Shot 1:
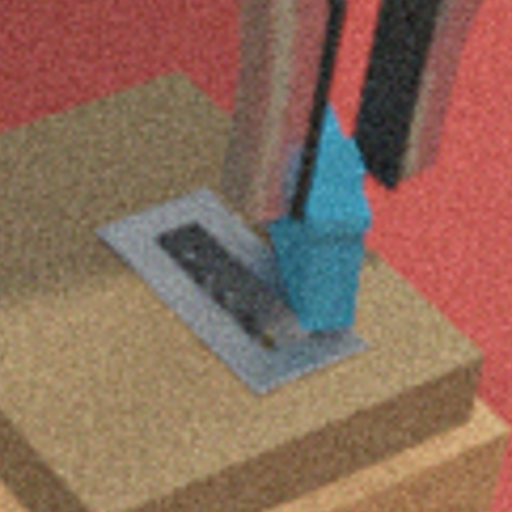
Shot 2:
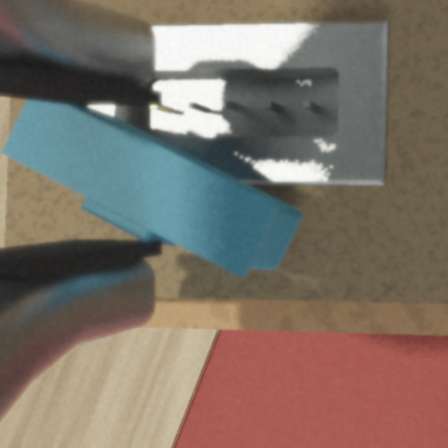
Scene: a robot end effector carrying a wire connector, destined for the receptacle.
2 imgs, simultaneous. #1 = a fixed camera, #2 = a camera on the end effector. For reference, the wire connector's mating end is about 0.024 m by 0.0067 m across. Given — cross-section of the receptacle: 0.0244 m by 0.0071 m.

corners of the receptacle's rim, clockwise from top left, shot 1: [150, 237], [197, 219], [314, 333], [266, 353]
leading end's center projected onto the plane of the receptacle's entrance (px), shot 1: [307, 275]
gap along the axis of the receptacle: 1 mm
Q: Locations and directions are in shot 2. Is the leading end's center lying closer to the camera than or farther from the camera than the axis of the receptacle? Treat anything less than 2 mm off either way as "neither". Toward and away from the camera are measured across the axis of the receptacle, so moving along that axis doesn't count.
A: neither
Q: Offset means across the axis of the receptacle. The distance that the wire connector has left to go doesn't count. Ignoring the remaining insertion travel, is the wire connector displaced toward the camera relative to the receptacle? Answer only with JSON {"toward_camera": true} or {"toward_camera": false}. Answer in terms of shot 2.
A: {"toward_camera": false}
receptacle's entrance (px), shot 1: [231, 284]
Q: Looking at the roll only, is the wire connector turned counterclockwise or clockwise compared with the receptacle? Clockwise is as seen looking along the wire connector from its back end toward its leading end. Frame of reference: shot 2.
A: clockwise
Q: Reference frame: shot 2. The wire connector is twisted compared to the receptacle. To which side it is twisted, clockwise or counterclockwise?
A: Clockwise
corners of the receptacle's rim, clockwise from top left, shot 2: [115, 70], [339, 67], [337, 136], [113, 136]
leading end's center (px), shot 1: [308, 269]
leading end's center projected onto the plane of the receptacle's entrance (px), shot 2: [192, 191]
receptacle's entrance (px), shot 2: [224, 102]
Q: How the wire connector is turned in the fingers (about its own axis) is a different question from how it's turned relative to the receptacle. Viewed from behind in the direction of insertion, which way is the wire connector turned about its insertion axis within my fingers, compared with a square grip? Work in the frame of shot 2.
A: Clockwise
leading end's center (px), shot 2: [189, 190]
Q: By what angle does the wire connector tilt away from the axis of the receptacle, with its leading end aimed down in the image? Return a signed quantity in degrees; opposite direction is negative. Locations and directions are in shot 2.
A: 1
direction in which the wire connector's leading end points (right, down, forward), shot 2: [0.13, 0.07, 0.99]
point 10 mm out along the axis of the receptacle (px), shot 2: [190, 89]
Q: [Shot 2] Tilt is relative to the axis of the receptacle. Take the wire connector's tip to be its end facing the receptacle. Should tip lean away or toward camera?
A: toward
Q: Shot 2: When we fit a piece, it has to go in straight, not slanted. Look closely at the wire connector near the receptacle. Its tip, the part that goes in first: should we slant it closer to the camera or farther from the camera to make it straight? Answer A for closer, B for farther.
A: A
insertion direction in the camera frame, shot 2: [0.19, 0.07, 0.98]
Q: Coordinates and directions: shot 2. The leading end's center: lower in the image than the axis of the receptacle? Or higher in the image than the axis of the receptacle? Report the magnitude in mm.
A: 10 mm lower
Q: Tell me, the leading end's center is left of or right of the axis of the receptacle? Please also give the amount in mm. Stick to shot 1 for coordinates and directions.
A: 9 mm right
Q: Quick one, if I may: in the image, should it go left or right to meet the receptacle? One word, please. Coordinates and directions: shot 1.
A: left
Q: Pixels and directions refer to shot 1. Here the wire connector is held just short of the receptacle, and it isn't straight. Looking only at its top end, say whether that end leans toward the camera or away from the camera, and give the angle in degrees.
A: Away from the camera, 3°
